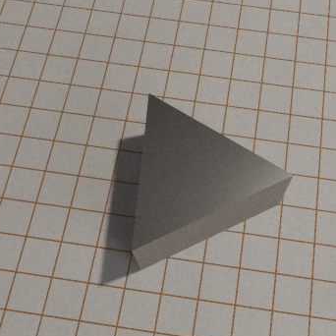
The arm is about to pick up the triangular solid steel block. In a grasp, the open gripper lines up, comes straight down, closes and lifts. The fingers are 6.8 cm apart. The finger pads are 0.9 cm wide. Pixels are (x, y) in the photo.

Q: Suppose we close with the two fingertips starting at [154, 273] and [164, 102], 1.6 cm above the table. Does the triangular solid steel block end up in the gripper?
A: Yes
